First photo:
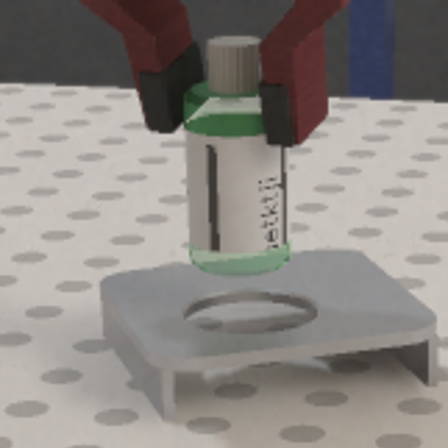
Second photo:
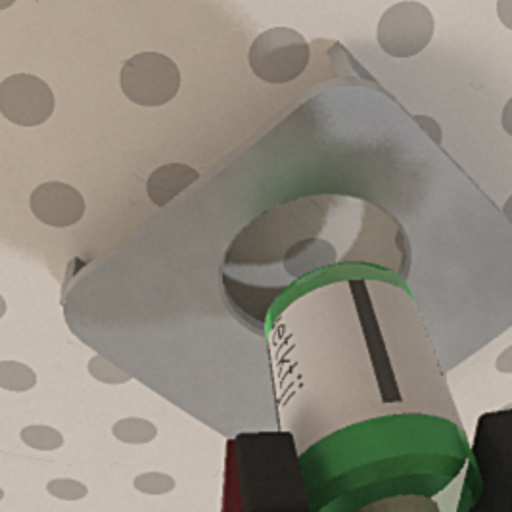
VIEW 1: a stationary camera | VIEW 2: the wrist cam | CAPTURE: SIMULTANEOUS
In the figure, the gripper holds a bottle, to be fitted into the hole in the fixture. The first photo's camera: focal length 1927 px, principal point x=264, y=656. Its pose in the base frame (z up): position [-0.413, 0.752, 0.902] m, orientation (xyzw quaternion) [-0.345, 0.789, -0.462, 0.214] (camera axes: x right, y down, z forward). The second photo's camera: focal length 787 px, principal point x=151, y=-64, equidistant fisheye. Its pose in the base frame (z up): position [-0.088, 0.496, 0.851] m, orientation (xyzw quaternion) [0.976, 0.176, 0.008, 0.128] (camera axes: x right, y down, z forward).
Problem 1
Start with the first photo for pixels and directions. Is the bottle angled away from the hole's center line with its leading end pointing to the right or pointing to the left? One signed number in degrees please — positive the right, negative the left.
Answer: 0

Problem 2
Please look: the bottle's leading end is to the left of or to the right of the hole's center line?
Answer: Left

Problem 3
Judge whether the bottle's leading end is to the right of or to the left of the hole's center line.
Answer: Left

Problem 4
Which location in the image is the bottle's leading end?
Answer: x=240, y=263

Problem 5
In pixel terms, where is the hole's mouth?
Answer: x=250, y=310

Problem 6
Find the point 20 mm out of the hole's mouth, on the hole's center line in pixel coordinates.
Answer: x=248, y=239

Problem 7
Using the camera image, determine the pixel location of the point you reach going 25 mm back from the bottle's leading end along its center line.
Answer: x=237, y=172

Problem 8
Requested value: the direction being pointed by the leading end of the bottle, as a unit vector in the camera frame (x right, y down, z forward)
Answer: [0.02, 0.88, 0.48]

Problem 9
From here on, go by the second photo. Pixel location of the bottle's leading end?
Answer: x=338, y=312

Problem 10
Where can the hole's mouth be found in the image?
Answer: x=316, y=274

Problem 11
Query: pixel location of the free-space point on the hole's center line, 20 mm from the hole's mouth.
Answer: x=332, y=342

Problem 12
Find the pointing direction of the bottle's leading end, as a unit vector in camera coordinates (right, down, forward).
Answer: [0.02, -0.25, 0.97]

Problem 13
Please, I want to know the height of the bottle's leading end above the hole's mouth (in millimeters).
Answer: 13

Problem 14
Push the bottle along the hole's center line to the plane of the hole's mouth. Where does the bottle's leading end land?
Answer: x=327, y=268

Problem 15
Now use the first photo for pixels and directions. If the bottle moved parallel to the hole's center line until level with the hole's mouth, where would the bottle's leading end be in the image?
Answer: x=241, y=311
